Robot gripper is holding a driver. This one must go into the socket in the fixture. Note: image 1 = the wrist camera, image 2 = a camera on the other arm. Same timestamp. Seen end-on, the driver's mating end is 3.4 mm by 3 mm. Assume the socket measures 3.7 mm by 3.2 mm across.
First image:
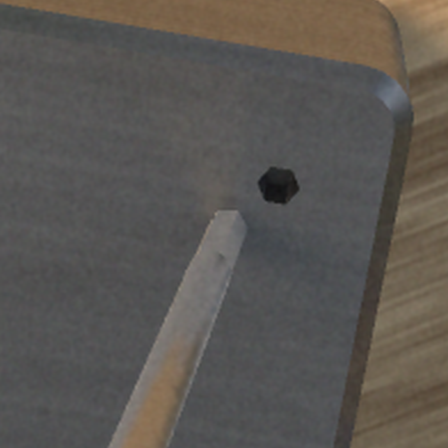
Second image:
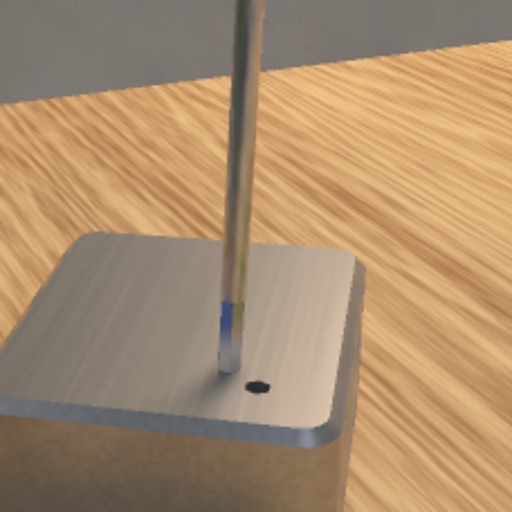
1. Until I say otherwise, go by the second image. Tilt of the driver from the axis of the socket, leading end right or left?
Left

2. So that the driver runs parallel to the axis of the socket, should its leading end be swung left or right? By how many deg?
2 degrees right

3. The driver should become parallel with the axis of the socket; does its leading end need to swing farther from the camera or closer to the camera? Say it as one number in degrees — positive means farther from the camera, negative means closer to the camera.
5

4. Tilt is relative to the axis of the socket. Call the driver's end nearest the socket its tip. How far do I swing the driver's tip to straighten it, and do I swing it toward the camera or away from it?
5°, away from the camera

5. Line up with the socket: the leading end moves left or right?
Right

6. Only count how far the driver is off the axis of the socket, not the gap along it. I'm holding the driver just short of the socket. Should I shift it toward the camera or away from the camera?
I should shift it toward the camera.

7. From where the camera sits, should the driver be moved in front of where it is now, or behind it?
in front
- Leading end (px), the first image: x=228, y=226
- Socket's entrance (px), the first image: x=278, y=185
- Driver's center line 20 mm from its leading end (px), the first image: x=188, y=323
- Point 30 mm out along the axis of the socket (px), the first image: x=268, y=351
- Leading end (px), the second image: x=229, y=369
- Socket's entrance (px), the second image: x=257, y=387
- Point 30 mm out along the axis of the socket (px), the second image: x=263, y=167
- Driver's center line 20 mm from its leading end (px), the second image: x=237, y=224
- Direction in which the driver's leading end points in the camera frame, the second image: [-0.01, 0.95, 0.31]
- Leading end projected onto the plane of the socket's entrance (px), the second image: x=229, y=370
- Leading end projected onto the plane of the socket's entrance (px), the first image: x=228, y=224

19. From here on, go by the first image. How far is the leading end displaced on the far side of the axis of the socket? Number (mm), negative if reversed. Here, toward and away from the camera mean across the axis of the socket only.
4.0

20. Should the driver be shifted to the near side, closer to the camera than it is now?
Yes
